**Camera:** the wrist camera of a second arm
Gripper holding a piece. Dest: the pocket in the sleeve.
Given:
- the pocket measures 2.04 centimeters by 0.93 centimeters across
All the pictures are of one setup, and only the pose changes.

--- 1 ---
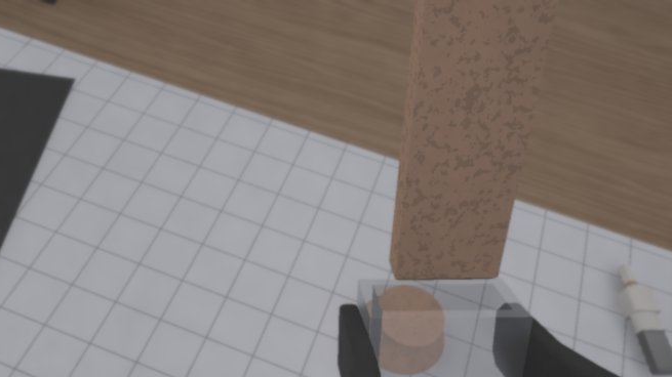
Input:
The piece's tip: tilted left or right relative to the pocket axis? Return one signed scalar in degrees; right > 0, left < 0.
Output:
-2
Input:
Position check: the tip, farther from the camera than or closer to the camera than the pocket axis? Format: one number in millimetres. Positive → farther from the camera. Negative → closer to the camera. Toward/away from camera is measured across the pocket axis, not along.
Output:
2

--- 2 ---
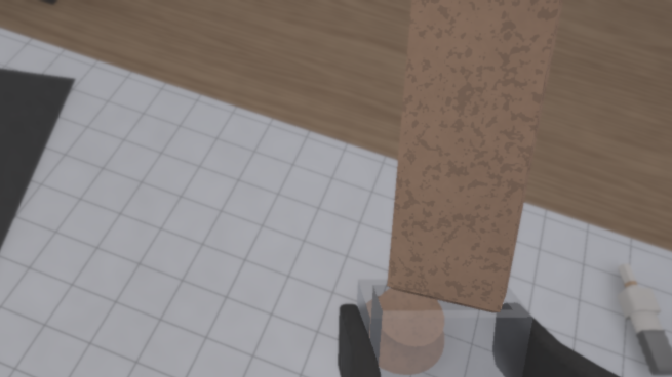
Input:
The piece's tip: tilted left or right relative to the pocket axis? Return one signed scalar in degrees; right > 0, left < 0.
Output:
-1
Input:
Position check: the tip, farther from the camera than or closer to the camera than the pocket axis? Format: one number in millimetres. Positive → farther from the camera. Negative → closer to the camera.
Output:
-7

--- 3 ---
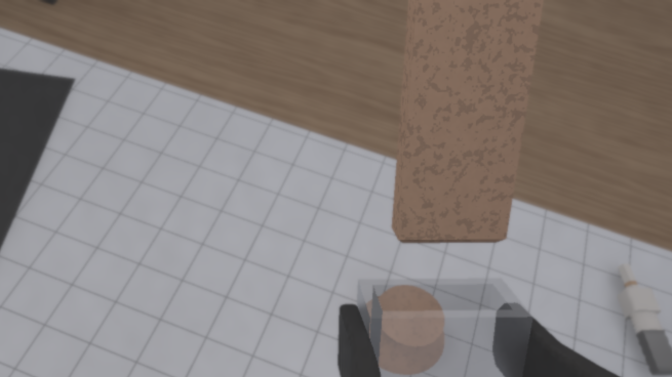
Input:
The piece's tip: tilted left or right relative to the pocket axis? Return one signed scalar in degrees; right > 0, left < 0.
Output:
0
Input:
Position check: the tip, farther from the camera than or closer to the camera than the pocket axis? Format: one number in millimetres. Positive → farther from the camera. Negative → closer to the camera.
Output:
0

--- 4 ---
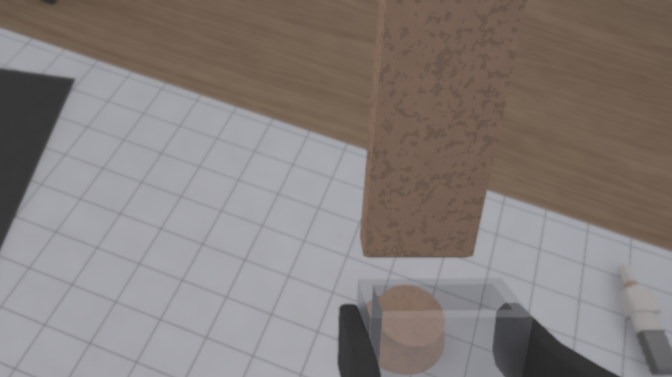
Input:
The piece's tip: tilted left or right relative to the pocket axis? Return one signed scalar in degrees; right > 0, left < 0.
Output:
-3
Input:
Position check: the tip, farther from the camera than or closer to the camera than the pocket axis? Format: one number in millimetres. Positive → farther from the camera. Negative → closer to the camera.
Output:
-3

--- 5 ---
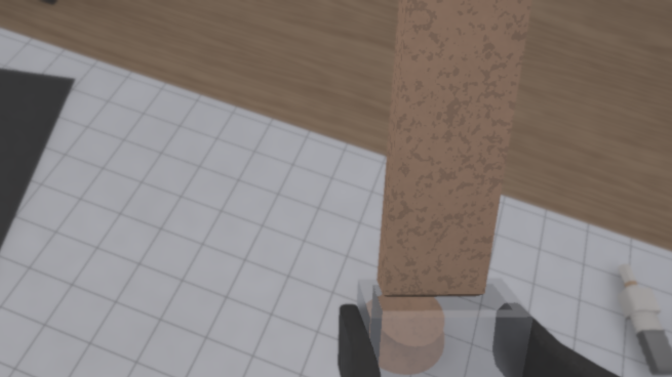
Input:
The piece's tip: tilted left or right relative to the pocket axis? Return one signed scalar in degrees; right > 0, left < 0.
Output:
-1
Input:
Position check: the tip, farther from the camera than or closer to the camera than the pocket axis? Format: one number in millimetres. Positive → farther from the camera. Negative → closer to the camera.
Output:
1
